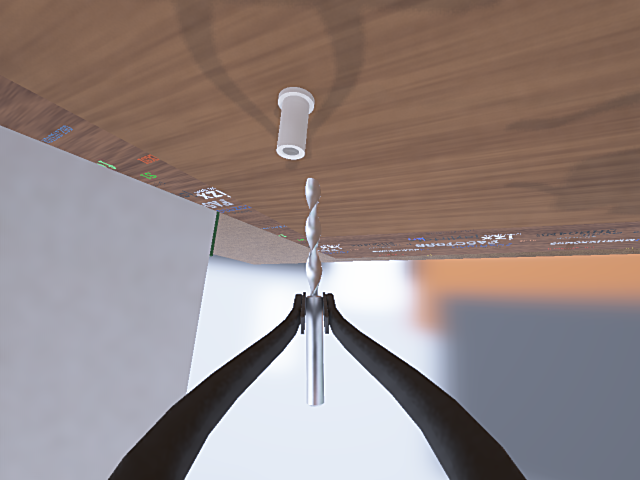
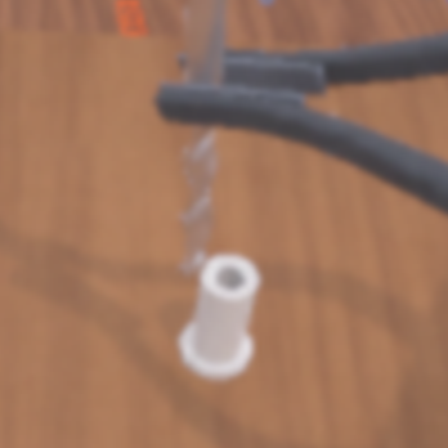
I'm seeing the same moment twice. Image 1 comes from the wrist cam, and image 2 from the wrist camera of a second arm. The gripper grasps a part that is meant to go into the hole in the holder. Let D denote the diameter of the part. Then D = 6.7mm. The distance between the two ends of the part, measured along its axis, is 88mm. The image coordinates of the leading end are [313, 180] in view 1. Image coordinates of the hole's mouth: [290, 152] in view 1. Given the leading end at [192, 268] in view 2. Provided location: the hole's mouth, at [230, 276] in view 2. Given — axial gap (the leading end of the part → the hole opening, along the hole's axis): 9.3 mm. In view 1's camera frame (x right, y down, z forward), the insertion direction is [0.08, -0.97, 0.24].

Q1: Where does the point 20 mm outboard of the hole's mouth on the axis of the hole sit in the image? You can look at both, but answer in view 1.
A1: [285, 197]
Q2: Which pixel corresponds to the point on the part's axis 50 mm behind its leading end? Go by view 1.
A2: [314, 299]
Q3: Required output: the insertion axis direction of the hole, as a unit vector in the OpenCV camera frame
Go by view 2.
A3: [-0.03, 0.67, 0.74]
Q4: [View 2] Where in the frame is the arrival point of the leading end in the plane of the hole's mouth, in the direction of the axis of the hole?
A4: [187, 298]
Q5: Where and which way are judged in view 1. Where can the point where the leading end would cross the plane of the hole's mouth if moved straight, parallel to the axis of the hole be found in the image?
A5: [314, 160]
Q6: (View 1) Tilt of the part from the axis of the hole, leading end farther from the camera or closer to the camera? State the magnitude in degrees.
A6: closer, 2°
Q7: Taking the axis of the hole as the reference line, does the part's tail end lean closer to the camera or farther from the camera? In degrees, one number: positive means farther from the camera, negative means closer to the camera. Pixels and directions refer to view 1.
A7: 2
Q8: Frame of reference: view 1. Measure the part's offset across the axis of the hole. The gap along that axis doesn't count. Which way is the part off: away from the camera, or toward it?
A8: away
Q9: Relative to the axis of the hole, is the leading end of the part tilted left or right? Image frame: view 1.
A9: left
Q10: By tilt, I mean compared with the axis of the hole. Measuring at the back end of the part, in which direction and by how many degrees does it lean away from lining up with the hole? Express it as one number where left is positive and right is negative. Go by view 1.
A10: -5°
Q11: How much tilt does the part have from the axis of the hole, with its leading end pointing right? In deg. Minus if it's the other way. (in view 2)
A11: 4
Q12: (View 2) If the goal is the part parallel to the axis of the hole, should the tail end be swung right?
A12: yes
